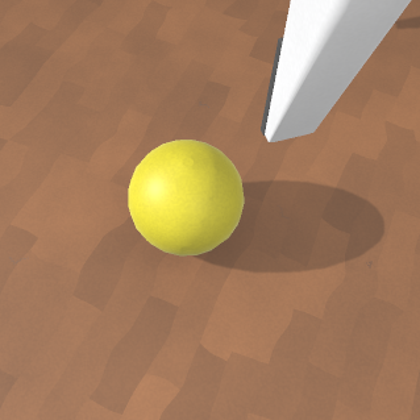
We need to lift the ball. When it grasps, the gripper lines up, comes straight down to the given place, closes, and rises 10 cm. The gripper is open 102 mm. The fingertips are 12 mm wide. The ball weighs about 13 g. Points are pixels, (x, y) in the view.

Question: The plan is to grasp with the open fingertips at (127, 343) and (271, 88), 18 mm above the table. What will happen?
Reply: It's held firmly, and lifts cleanly.
